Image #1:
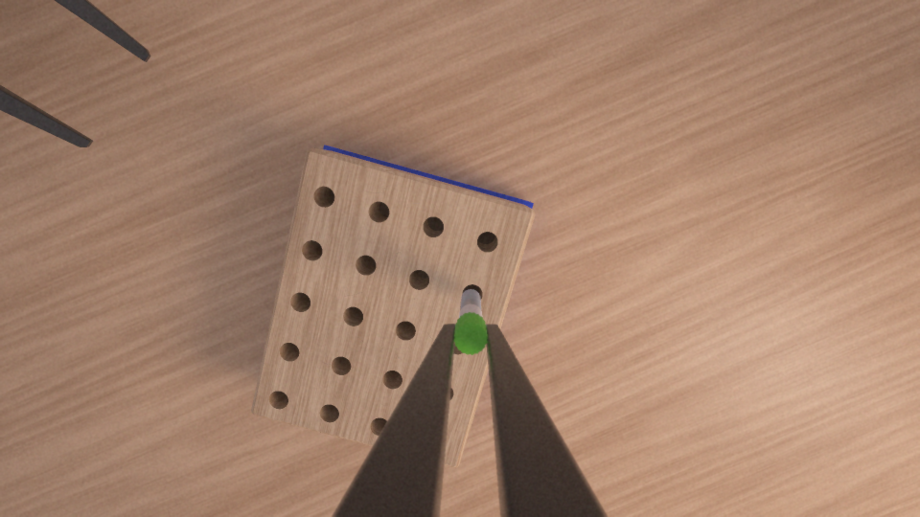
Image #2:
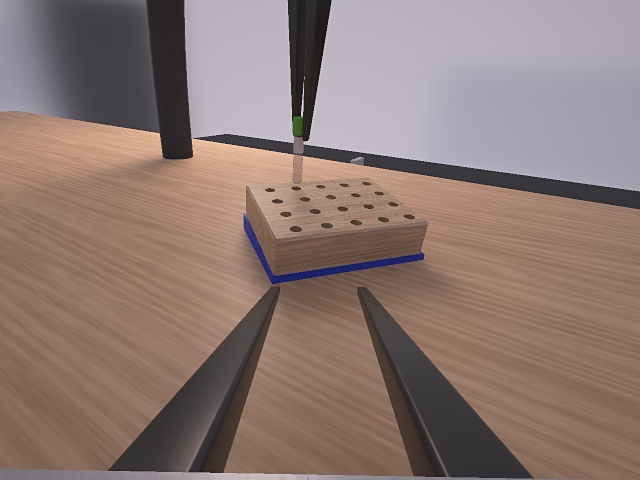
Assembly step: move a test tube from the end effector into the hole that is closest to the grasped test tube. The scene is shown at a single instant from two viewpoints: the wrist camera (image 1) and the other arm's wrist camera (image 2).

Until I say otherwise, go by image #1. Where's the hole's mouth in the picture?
(472, 294)

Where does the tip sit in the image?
(470, 298)

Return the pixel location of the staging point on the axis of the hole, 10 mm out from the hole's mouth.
(472, 300)

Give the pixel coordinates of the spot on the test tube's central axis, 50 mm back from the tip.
(470, 332)

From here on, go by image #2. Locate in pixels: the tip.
(297, 182)

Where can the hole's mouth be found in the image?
(296, 188)

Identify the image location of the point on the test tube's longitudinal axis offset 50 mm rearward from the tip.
(299, 126)

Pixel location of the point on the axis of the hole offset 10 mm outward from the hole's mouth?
(296, 178)

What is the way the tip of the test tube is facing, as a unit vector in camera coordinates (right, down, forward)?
[-0.06, 0.85, 0.52]

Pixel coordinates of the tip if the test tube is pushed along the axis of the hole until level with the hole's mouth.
(296, 188)

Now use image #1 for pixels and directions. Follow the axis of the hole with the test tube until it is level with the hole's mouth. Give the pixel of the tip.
(470, 294)

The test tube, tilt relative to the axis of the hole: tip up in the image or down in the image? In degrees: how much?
down, 1.4°

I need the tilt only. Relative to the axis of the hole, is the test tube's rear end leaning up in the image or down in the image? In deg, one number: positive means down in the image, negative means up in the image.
-1.4

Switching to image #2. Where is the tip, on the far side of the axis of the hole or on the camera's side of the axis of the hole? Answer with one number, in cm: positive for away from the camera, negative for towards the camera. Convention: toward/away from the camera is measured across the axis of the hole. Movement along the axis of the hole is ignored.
0.0
